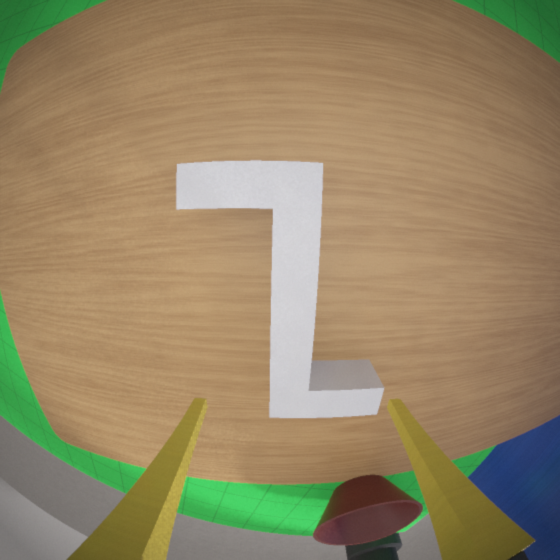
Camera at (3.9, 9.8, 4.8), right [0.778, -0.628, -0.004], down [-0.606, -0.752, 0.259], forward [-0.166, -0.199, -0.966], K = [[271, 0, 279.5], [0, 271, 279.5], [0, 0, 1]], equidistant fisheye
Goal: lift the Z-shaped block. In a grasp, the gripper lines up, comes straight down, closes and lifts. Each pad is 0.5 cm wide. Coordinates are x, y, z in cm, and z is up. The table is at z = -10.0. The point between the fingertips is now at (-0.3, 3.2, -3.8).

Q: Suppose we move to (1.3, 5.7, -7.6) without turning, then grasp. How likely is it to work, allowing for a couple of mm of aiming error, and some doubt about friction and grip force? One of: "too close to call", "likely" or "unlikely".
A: likely

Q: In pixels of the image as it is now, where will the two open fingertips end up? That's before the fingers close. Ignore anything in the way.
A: (213, 306) and (368, 309)

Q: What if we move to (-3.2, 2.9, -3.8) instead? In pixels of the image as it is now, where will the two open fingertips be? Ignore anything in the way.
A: (172, 429) and (337, 438)
